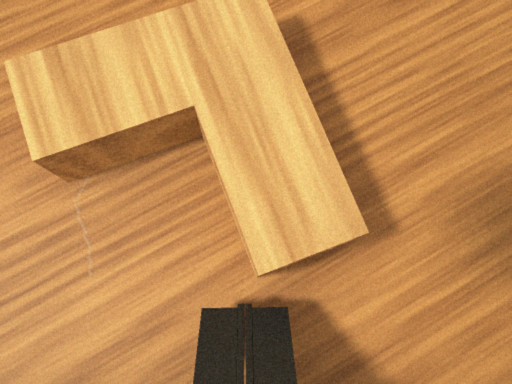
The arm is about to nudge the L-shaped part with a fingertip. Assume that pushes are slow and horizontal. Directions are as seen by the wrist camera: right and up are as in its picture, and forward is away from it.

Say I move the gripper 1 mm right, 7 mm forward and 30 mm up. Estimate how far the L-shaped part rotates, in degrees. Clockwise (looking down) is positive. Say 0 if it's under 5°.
-11

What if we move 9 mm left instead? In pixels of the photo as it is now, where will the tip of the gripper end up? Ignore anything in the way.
(210, 317)

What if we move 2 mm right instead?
(254, 317)

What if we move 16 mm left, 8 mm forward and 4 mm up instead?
(187, 295)
